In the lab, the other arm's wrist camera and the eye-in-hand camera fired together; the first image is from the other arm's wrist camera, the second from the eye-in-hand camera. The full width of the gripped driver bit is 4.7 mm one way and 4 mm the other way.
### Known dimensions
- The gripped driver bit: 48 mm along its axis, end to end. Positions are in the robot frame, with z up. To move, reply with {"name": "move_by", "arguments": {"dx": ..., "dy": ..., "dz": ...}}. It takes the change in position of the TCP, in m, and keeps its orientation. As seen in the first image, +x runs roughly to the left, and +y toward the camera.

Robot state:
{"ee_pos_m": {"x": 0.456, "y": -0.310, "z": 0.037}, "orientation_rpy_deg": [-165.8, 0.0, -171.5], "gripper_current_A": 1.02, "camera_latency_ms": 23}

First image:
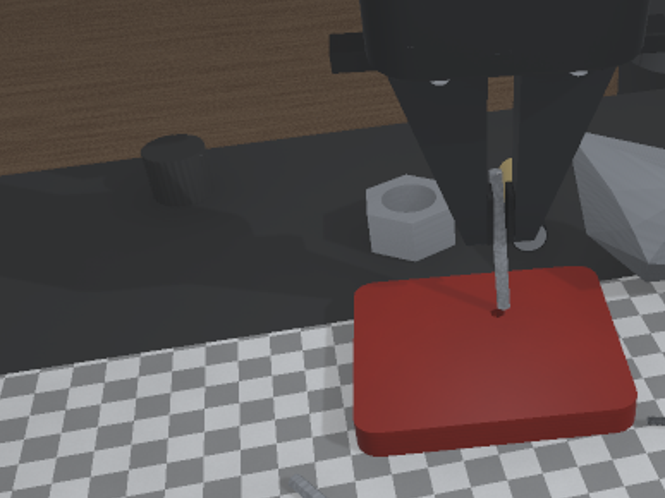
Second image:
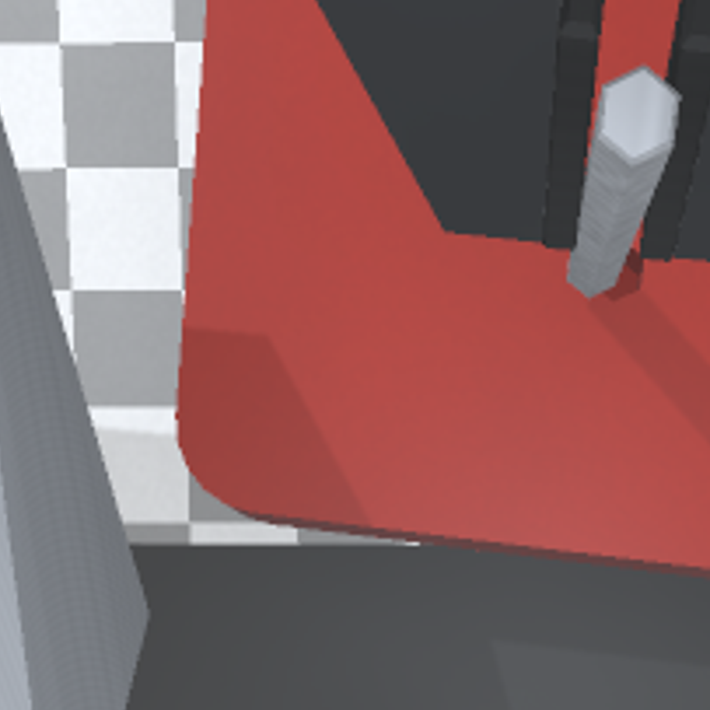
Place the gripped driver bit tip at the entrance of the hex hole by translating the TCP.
{"name": "move_by", "arguments": {"dx": 0.002, "dy": 0.001, "dz": -0.002}}
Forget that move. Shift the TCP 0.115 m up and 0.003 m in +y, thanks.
{"name": "move_by", "arguments": {"dx": 0.000, "dy": 0.003, "dz": 0.115}}
